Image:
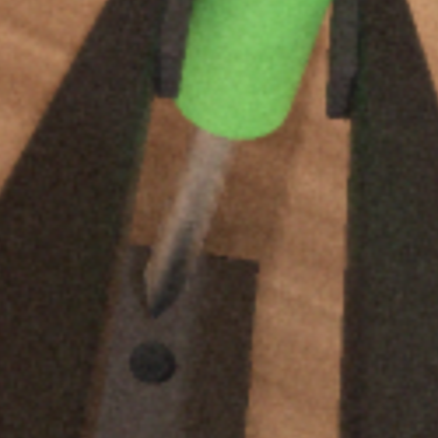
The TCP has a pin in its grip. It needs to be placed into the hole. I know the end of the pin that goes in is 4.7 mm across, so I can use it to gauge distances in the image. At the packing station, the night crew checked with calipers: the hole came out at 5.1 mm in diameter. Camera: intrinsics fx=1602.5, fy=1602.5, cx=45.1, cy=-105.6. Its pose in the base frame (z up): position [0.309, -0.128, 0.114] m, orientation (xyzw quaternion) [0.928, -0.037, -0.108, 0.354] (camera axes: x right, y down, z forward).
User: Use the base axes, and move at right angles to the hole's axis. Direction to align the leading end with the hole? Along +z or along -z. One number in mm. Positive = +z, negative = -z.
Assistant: 3.4
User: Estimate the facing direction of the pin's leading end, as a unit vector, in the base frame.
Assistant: [-0.28, -0.96, 0.01]
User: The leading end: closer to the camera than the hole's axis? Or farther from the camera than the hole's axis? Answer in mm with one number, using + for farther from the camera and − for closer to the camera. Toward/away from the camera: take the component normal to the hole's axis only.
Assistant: 3.5
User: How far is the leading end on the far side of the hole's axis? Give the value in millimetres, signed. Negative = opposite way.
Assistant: 3.5
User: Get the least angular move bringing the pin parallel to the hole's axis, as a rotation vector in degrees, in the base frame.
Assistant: [0, 0, 9]
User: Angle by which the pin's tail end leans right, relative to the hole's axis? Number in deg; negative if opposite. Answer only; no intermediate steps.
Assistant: 9
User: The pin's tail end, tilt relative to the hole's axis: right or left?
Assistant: Right
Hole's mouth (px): (152, 362)
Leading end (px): (153, 317)
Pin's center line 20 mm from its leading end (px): (190, 207)
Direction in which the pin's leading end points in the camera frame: [-0.13, 0.72, 0.68]
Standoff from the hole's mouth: 3.2 mm
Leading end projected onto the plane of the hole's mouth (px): (152, 334)
